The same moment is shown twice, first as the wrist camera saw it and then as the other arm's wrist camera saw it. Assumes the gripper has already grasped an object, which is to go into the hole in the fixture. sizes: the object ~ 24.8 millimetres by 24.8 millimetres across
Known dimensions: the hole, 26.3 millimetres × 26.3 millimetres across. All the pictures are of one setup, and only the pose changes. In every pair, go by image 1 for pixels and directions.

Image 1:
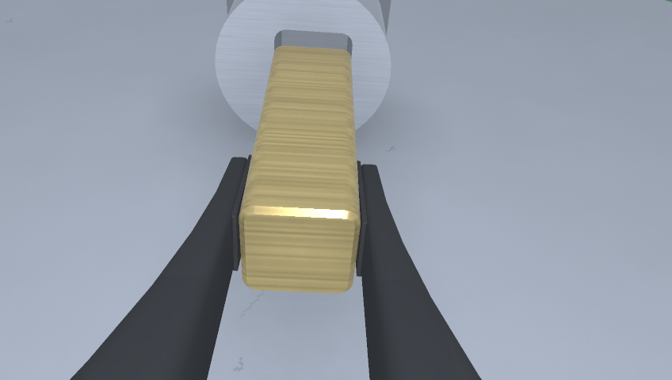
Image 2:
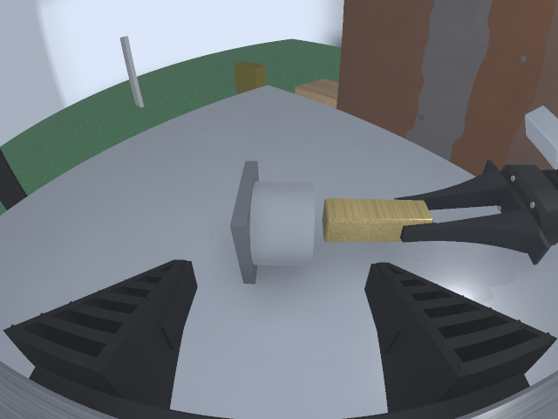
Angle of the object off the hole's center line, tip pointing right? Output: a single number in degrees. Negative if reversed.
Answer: 0

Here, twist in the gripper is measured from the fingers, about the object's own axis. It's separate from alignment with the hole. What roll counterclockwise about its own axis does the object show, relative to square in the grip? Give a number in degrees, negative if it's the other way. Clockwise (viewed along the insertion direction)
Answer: 0

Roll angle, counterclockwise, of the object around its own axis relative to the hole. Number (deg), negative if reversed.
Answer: 0
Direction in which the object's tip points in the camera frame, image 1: [0.00, -0.61, 0.79]

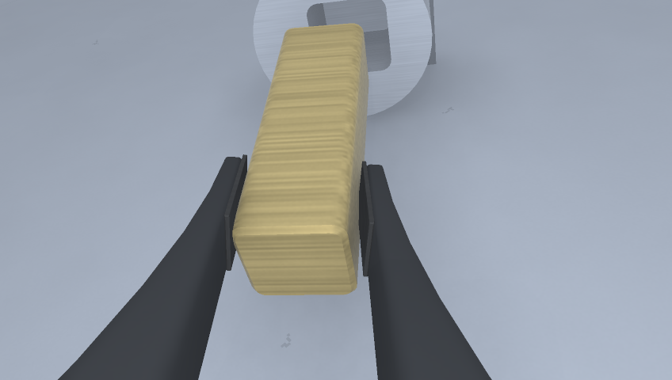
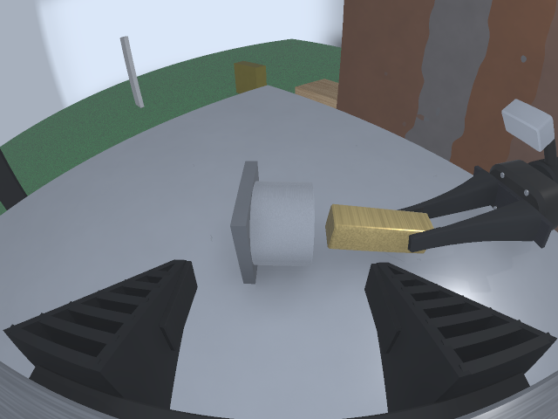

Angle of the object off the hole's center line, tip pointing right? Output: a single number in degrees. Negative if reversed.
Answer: -2

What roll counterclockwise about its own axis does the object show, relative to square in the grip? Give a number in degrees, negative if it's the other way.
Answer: 11

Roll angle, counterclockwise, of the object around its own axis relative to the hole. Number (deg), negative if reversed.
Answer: -2
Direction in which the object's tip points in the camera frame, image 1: [0.07, -0.72, 0.69]

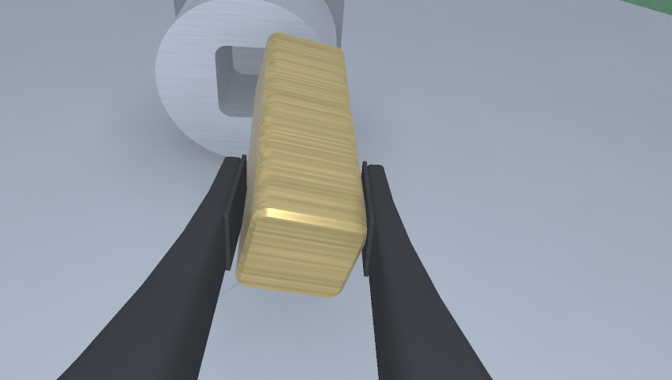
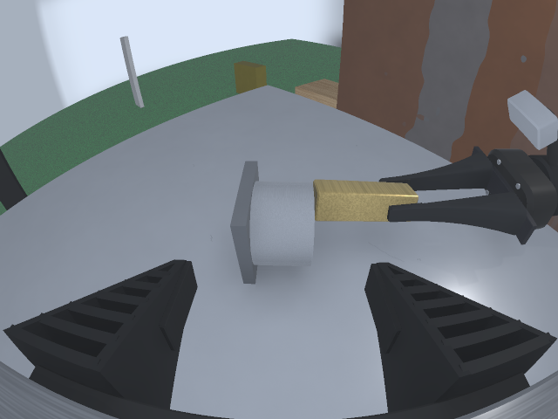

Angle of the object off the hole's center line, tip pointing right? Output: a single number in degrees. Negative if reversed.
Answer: -4

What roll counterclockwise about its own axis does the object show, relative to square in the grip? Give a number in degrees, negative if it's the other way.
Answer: -13

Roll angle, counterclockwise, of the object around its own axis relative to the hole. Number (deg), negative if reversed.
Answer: -13
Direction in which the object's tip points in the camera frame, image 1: [-0.06, -0.66, 0.75]

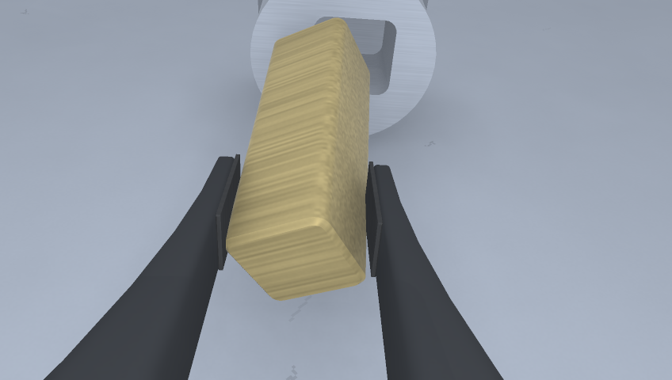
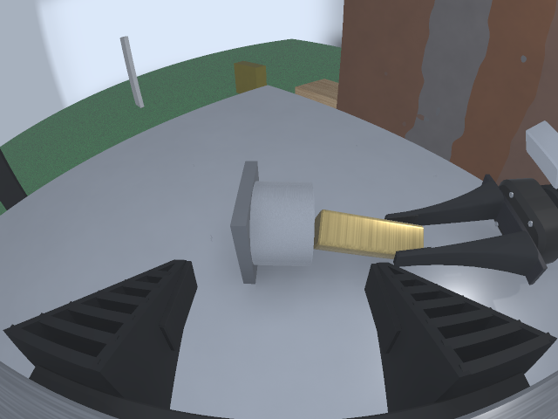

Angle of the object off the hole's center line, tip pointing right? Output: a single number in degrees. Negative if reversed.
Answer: 3

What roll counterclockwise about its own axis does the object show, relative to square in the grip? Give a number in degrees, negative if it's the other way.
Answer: 28

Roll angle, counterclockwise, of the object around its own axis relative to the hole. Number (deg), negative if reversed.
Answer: 28
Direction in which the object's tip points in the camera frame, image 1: [0.05, -0.72, 0.69]
